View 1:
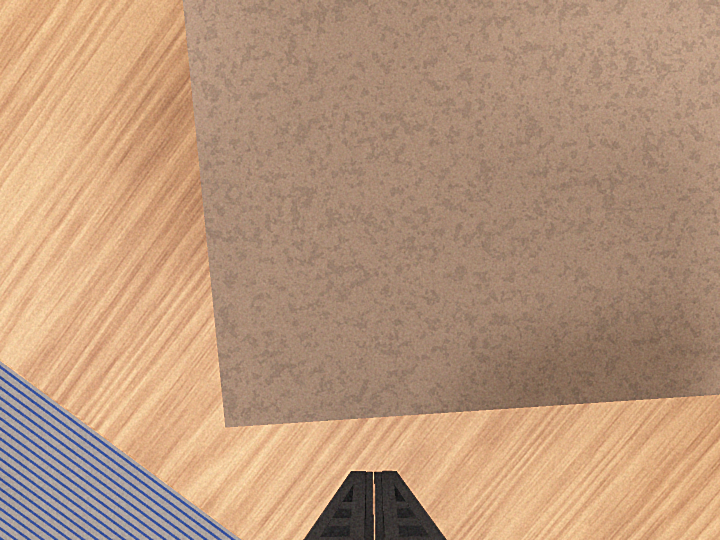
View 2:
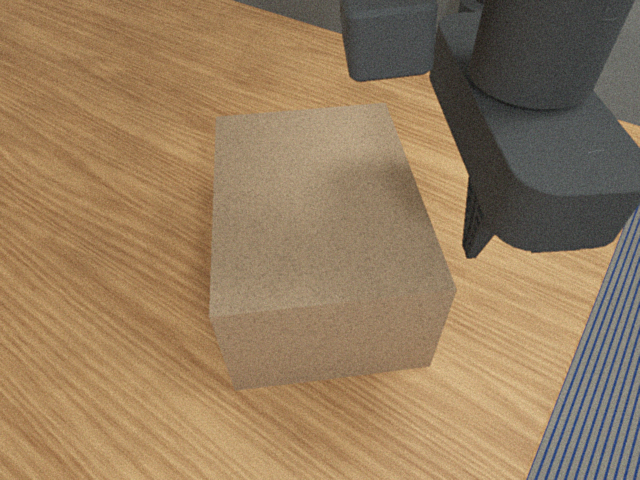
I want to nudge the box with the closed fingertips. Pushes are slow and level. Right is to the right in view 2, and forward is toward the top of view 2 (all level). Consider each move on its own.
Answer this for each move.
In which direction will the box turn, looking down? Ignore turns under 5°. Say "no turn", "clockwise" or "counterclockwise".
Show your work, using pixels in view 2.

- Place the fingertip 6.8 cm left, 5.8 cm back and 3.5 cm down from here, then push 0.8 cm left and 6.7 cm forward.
Center of mass: (316, 234)
Path: (344, 382) to (326, 278)
Looking along the push, its line passes 0.2 cm right of the center of mass.
That leaves almost no lever to turn it.
Answer: no turn

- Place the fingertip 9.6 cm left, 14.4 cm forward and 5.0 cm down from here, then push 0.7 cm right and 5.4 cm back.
Center of mass: (316, 234)
Path: (301, 156) to (308, 202)
Looking along the push, its line passes 0.1 cm right of the center of mass.
That leaves almost no lever to turn it.
Answer: no turn
